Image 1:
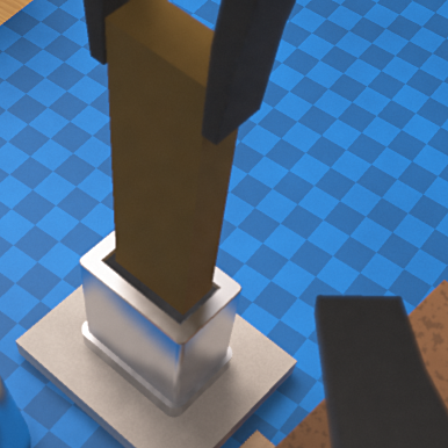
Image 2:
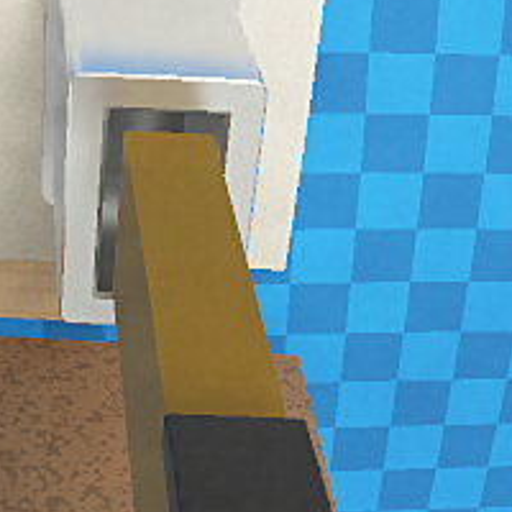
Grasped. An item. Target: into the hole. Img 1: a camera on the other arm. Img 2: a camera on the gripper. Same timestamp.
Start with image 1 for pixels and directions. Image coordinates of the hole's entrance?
(160, 274)
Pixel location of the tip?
(163, 274)
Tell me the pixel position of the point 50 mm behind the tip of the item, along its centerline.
(170, 156)
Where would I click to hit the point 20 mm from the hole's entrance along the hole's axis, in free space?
(162, 233)
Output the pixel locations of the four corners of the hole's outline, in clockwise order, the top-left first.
(103, 260), (141, 228), (217, 287), (180, 322)
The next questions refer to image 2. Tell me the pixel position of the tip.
(161, 214)
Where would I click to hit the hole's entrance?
(159, 208)
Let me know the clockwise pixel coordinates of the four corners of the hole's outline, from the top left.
(109, 111), (225, 116), (204, 298), (97, 294)
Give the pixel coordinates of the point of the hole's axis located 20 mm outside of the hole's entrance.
(171, 279)
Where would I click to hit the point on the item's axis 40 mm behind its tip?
(188, 370)
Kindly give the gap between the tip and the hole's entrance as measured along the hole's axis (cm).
0.0 cm
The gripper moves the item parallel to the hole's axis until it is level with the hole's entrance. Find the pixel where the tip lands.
(161, 214)
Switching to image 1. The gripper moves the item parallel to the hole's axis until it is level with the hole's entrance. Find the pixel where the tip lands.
(163, 275)
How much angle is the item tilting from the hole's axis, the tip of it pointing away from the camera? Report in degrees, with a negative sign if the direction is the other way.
0
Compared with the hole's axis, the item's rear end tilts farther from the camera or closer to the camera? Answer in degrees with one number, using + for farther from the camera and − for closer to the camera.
0
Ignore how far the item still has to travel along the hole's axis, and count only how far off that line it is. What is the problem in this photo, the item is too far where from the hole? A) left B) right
B
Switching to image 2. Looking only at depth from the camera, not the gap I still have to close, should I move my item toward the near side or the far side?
Toward the near side.
